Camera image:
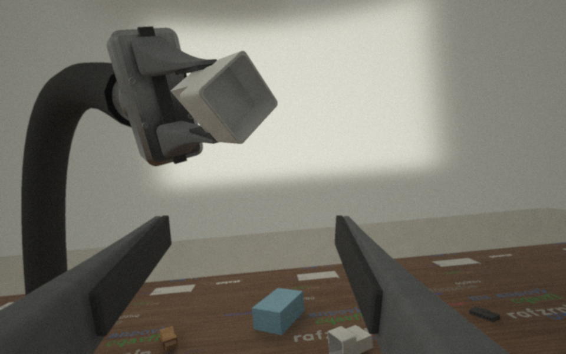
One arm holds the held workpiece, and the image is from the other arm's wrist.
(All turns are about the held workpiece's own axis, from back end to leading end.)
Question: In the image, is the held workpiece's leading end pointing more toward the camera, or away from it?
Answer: toward
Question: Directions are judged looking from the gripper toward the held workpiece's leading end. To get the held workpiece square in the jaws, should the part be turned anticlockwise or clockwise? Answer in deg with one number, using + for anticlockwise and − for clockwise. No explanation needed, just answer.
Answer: 29
